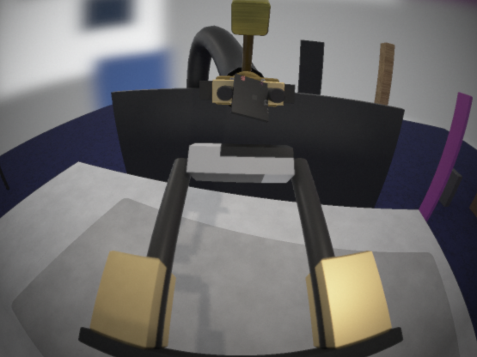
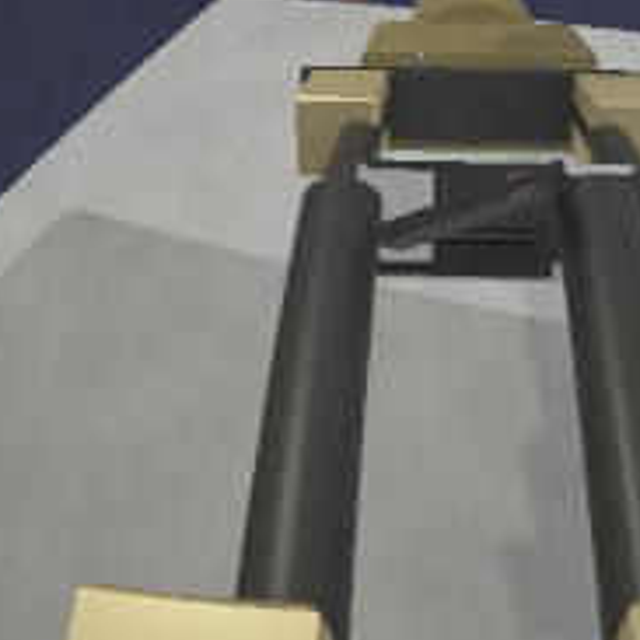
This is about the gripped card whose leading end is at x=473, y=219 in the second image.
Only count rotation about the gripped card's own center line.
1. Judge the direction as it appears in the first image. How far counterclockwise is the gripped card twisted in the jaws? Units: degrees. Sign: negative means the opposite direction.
-18.9

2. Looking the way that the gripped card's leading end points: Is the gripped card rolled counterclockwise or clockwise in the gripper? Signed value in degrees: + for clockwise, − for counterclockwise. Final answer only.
-18.9
